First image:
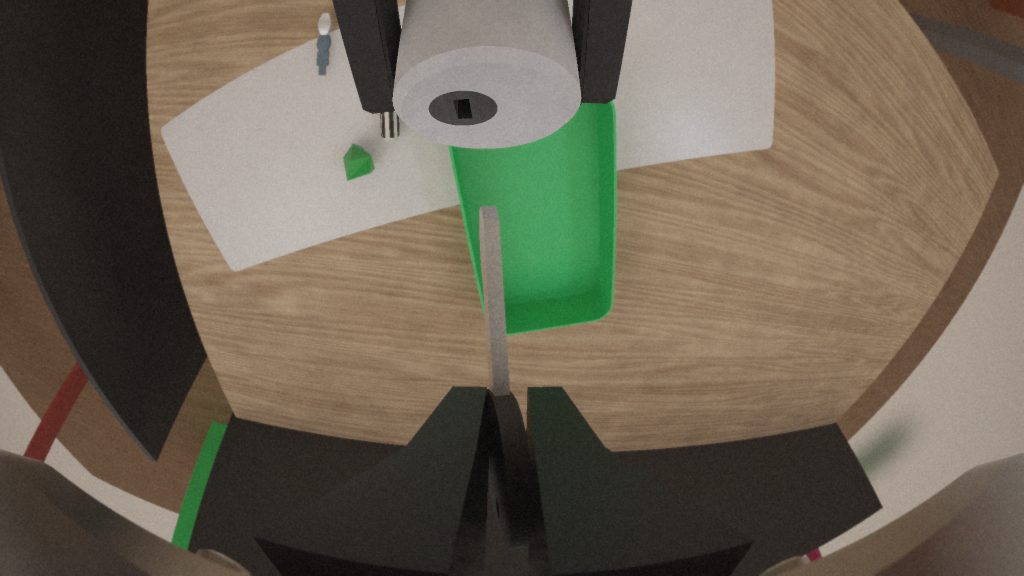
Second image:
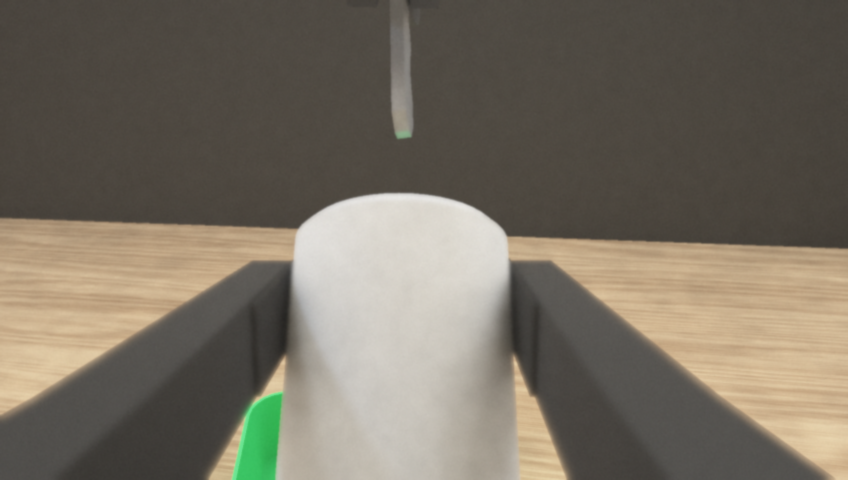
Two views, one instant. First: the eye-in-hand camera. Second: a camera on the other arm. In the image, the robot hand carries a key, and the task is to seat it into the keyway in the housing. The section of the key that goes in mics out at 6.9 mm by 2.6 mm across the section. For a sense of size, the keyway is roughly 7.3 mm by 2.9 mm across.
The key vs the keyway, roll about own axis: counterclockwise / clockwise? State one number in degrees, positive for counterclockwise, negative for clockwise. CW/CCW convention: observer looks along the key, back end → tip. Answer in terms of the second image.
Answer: -11

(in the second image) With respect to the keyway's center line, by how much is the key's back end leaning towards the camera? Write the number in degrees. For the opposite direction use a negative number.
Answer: 0

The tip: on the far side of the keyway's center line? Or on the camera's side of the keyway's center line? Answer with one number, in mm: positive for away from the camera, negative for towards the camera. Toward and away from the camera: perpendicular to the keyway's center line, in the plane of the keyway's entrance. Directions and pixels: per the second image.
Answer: 0.5

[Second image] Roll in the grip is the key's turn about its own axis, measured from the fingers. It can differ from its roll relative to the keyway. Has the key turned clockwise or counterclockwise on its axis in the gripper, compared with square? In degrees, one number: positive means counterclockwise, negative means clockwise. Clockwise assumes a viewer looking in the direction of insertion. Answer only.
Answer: -11

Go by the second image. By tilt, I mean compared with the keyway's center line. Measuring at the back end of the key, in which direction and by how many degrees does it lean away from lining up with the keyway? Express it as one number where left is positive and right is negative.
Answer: +2°

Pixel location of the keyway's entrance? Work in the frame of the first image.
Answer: [463, 109]

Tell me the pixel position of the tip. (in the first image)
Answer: [487, 208]

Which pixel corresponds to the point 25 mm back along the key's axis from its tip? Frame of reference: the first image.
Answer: [496, 355]

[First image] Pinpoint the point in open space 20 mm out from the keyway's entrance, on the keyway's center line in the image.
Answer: [462, 209]

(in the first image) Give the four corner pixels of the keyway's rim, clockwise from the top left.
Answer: [452, 99], [468, 98], [472, 118], [457, 119]

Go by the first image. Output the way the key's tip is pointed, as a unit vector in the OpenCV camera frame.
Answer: [-0.06, -0.99, 0.08]

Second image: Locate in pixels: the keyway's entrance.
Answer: [427, 231]

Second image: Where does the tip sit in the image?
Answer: [403, 134]

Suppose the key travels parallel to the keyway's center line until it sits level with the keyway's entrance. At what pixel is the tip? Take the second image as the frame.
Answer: [401, 232]

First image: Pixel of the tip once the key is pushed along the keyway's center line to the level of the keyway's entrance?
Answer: [486, 109]
